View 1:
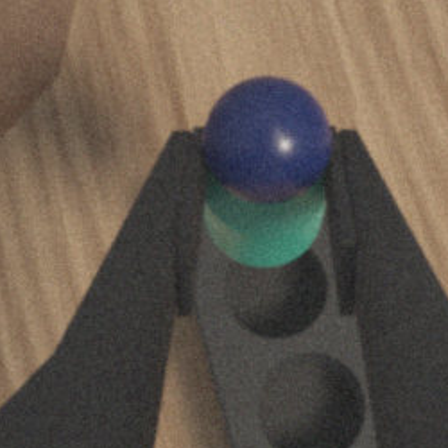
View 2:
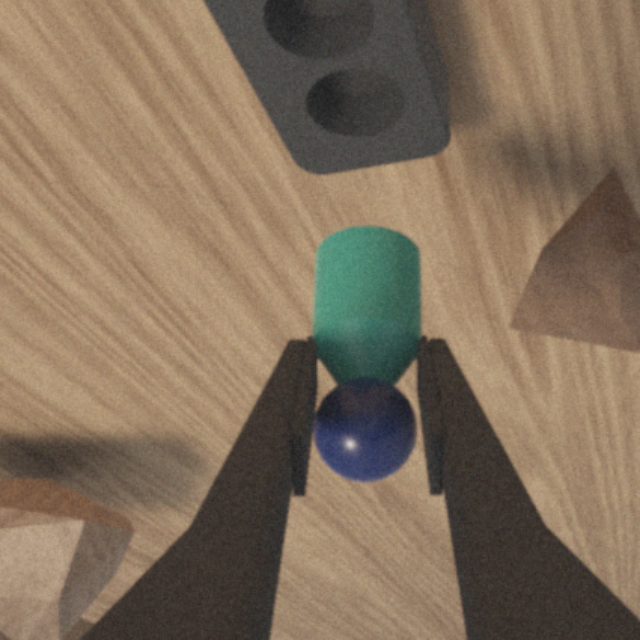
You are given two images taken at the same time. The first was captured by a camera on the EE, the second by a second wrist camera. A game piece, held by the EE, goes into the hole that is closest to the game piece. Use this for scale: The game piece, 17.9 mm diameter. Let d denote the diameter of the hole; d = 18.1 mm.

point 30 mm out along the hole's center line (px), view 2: (354, 244)
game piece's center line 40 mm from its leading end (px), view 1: (268, 118)
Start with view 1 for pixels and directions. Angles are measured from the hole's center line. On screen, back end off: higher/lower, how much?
Lower, 2°
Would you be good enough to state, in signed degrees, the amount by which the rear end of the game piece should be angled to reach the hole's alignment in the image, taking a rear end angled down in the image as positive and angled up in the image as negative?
-2°
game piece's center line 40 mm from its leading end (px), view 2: (364, 476)
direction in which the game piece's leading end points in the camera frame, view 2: [0.01, -0.86, 0.51]
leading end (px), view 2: (368, 254)
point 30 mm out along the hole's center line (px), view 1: (278, 237)
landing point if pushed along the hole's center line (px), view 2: (368, 121)
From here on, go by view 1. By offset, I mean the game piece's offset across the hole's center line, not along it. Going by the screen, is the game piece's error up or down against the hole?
The error is up on the screen.
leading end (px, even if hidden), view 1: (263, 209)
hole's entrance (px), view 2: (356, 104)
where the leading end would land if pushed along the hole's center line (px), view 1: (262, 260)
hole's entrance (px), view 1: (275, 286)
